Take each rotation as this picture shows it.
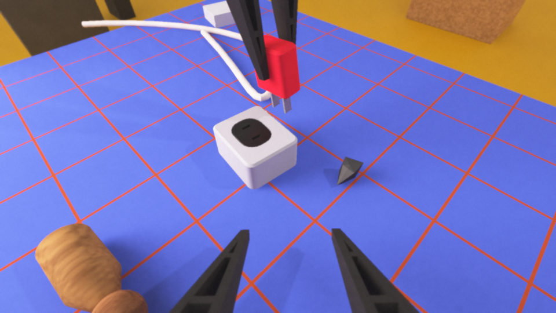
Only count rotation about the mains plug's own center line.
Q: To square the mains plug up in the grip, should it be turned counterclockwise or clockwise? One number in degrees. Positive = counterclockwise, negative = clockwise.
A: -2
